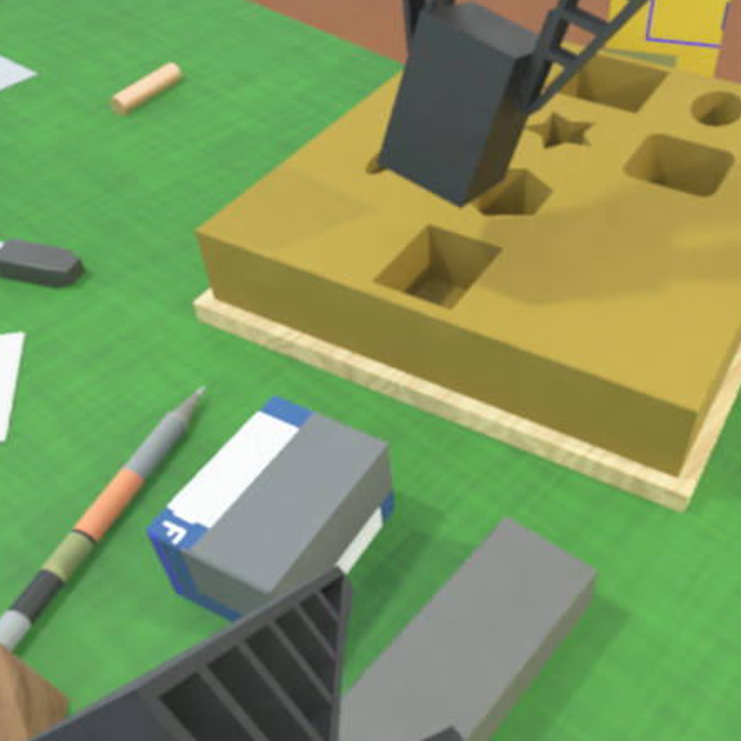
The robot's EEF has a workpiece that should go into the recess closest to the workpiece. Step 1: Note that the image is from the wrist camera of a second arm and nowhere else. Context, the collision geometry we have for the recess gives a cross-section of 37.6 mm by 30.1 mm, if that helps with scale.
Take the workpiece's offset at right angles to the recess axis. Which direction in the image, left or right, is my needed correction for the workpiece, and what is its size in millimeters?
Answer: Left, 2.1 mm
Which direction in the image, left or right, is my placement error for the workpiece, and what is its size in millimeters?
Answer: Right, 2.1 mm
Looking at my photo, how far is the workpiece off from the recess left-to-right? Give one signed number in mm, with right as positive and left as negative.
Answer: +2.1 mm
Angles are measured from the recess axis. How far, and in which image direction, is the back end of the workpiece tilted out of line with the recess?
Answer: 19° to the right
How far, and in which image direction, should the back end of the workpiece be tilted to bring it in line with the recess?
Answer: 19° to the left
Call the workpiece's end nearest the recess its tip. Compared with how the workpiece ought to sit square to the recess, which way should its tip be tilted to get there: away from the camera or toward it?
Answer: Away from the camera
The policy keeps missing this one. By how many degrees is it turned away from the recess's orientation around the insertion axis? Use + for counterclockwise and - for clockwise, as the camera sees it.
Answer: 3°
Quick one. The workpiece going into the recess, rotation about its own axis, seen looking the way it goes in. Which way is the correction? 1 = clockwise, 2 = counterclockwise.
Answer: 1
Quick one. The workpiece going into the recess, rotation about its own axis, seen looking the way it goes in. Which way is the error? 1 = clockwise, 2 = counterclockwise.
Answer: 2
